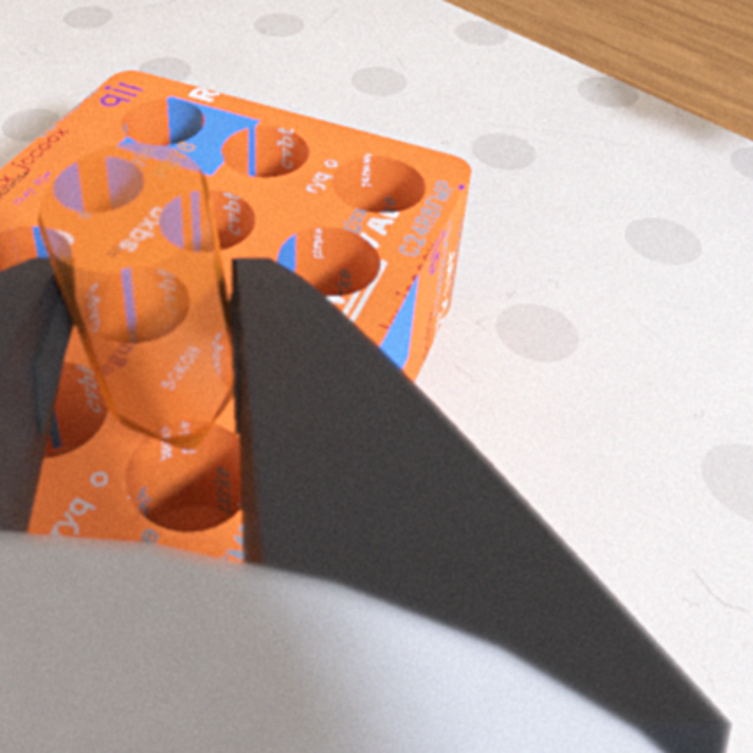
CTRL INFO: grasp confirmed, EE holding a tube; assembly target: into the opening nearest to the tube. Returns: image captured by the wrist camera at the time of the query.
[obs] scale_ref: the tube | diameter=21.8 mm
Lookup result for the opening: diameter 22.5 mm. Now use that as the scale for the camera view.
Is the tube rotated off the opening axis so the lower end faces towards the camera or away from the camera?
Away
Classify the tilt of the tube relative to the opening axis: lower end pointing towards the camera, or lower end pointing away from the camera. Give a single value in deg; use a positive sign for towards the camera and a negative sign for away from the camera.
-8
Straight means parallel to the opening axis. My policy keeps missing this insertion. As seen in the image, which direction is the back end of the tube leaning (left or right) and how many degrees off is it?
Left, 6 degrees
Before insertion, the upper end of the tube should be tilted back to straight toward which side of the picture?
Right
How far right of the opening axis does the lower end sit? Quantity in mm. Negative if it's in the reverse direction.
0.0
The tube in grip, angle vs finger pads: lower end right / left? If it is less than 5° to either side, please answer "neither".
Right
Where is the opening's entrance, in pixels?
(190, 473)
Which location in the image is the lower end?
(187, 435)
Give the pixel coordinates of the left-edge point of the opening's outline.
(125, 478)
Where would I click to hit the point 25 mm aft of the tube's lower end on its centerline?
(164, 351)
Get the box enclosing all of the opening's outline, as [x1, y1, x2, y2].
[125, 420, 255, 532]
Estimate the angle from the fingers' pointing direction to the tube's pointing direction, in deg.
63
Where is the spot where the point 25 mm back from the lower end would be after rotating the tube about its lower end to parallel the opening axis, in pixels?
(180, 330)
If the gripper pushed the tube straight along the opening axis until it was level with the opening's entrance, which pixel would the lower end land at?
(190, 471)
